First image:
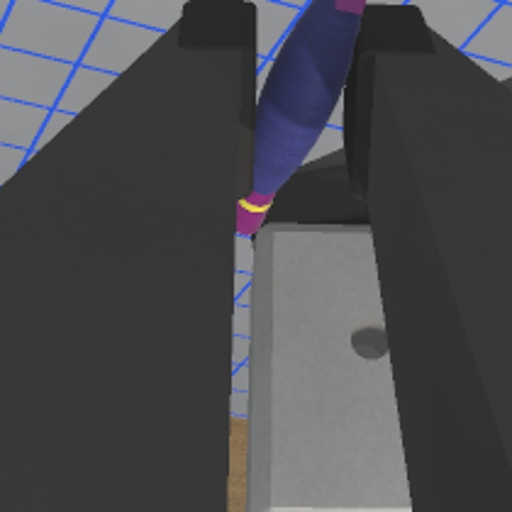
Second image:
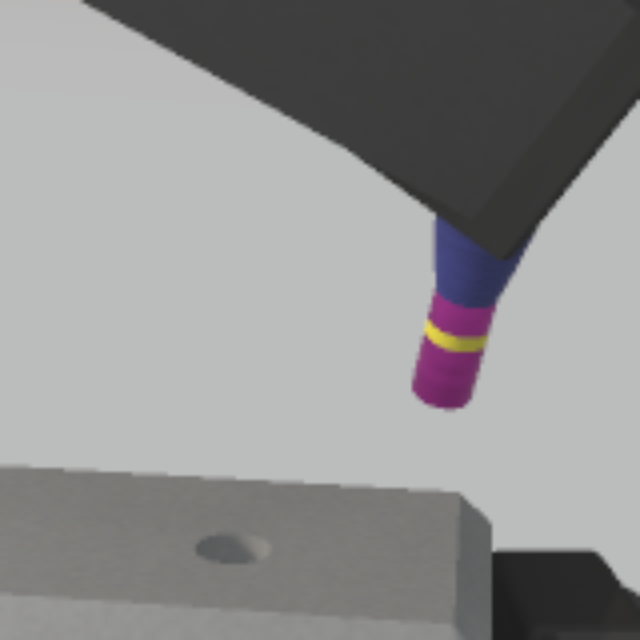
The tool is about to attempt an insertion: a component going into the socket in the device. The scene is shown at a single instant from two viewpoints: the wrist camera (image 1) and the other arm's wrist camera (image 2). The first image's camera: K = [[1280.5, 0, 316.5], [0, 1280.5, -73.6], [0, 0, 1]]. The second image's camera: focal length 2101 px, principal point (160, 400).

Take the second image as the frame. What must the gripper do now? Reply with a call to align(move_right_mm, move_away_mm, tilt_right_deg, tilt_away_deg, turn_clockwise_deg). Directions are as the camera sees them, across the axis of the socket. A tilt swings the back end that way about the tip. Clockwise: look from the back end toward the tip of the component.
align(-13.9, -15.8, -9, 14, 0)
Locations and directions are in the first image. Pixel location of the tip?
(244, 221)
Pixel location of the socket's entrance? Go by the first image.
(370, 340)
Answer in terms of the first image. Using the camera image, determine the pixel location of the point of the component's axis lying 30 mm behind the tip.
(313, 64)
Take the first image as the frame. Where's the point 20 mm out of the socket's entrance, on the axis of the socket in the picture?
(390, 271)
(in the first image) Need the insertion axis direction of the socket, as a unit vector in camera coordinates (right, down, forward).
[-0.08, 0.64, 0.76]
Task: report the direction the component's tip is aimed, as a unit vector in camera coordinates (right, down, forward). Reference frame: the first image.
[-0.30, 0.74, 0.61]
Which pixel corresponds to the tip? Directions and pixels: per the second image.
(441, 392)
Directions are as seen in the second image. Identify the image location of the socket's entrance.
(232, 548)
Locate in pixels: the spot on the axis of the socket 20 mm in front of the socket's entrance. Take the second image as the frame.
(237, 256)
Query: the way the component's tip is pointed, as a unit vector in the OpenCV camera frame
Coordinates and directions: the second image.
[-0.14, 0.82, 0.55]
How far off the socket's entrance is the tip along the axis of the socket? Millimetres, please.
5.9 mm
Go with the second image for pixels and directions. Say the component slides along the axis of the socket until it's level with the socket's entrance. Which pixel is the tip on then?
(437, 469)
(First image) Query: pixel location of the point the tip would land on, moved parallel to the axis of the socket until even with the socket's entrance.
(242, 241)
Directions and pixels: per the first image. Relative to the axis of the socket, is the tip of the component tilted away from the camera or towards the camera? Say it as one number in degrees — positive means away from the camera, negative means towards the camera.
-12
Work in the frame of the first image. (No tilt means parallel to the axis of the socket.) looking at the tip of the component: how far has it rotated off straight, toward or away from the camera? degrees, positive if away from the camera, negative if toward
-12°
